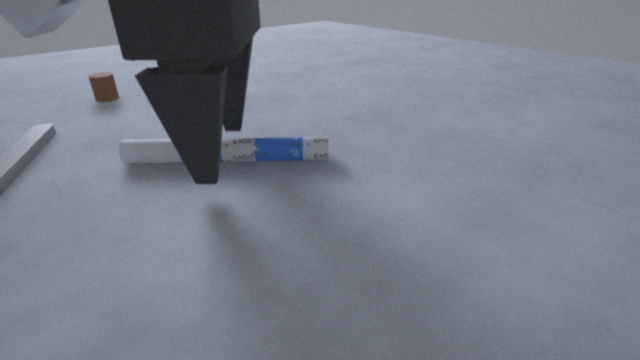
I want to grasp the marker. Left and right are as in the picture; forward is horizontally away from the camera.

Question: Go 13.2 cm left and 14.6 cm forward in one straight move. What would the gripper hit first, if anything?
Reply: The marker
